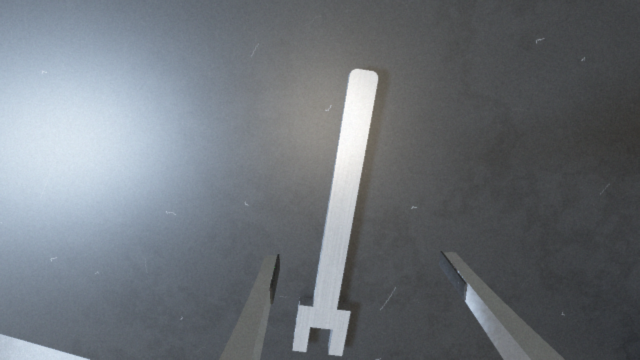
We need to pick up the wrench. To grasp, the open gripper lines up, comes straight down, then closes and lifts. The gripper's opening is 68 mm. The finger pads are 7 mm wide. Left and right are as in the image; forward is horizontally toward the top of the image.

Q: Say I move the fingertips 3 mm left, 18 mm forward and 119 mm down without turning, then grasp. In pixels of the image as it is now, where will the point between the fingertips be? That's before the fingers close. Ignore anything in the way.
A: (336, 160)

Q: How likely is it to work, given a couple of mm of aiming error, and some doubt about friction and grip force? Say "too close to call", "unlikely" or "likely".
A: unlikely
